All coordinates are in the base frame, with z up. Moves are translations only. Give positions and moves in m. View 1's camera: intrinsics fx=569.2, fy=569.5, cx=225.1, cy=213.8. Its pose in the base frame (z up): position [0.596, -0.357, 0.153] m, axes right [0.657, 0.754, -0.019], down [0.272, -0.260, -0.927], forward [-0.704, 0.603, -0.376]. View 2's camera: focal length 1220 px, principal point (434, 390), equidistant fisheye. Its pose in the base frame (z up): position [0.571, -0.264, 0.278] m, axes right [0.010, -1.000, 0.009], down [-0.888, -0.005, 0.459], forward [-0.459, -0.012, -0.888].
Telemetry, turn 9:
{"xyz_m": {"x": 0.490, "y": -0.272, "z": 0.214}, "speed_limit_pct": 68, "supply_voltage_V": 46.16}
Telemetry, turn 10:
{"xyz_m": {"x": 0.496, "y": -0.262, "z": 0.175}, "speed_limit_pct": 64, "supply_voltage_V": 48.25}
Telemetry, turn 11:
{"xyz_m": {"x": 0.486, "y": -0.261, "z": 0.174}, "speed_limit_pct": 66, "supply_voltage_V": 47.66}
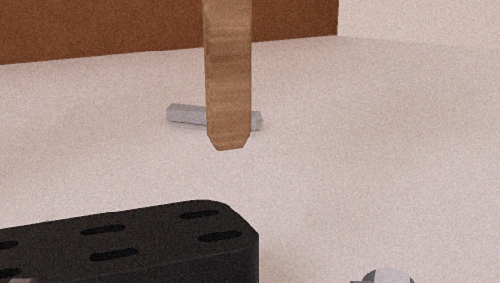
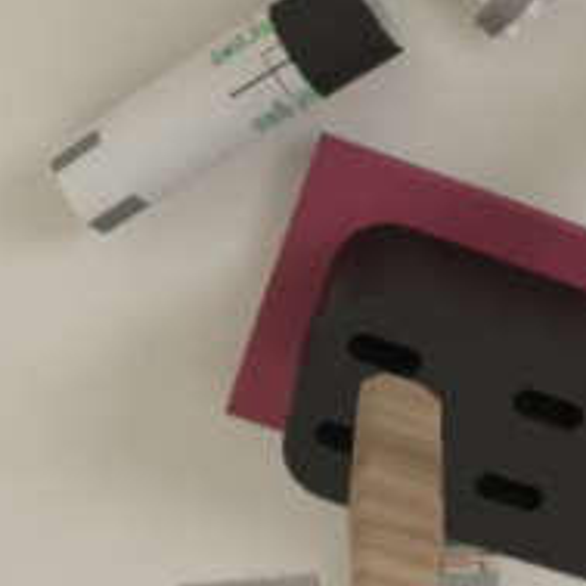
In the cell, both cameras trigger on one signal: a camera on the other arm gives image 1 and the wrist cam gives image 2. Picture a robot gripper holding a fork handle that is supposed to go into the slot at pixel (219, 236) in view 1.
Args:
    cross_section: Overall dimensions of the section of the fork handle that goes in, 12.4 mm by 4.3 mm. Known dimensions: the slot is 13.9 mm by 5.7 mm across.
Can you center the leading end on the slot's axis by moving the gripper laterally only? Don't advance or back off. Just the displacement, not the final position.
{"x": -0.009, "y": 0.003, "z": 0.000}

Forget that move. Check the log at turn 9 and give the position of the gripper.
{"x": 0.490, "y": -0.272, "z": 0.214}

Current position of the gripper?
{"x": 0.486, "y": -0.261, "z": 0.174}

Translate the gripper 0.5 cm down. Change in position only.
{"x": 0.000, "y": 0.000, "z": -0.005}
